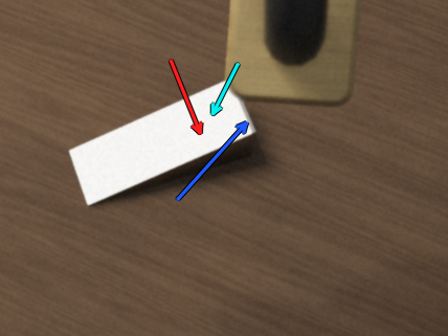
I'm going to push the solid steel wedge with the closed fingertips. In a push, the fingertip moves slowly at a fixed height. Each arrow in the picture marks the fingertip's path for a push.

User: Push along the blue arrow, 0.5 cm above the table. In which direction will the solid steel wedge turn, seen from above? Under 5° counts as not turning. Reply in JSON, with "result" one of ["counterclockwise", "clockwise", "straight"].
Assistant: {"result": "counterclockwise"}
